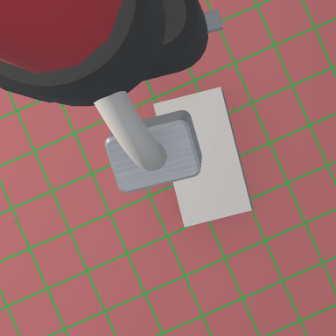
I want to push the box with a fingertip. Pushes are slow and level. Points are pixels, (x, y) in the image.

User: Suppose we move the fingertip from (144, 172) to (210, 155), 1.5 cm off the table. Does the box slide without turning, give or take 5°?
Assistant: Yes.
